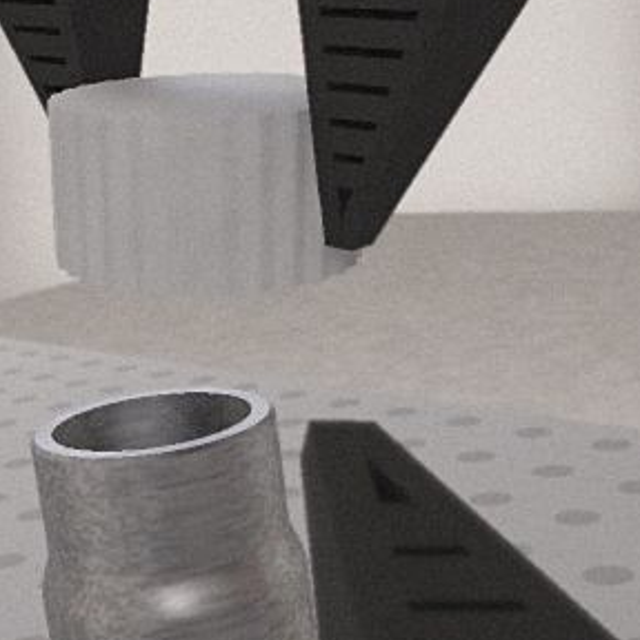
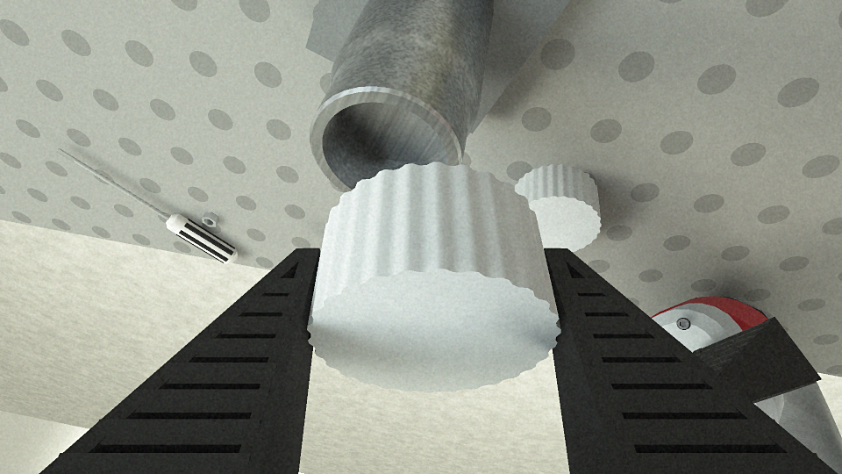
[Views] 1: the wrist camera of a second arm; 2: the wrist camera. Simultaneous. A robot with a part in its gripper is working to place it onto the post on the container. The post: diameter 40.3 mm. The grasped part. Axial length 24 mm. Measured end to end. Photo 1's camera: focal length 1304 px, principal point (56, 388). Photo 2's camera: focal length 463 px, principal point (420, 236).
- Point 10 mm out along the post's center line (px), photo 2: (375, 184)
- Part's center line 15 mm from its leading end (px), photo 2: (432, 302)
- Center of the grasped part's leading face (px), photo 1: (206, 253)
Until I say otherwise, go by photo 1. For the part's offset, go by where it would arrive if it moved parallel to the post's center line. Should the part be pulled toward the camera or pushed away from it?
pushed
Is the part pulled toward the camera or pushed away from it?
pulled
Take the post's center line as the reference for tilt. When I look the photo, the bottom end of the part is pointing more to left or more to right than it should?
left
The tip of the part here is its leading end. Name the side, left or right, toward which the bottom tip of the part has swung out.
left
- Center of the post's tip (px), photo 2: (384, 157)
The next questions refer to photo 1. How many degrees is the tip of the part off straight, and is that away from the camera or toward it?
6.9°, away from the camera
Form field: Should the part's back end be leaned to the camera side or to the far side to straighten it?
The back end should be leaned 6.9° to the far side.
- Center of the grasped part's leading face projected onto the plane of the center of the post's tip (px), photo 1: (229, 428)
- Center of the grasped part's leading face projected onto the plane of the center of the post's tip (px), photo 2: (448, 160)
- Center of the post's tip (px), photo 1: (150, 420)
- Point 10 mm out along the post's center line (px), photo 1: (142, 361)
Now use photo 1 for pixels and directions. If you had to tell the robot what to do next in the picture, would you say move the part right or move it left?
I'd say move it left.
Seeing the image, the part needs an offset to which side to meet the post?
The left
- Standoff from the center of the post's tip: 27 mm
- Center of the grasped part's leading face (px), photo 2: (431, 243)
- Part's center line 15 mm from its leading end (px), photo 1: (205, 153)
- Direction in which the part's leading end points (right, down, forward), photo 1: [0.05, 0.94, 0.35]
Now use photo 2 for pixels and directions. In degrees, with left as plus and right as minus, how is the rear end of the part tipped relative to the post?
-9.3°
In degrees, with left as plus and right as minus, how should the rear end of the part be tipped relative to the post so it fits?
+9.3°
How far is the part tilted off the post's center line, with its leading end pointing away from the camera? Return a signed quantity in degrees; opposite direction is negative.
2.4
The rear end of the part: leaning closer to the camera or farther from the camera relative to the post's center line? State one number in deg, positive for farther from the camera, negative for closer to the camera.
-2.4
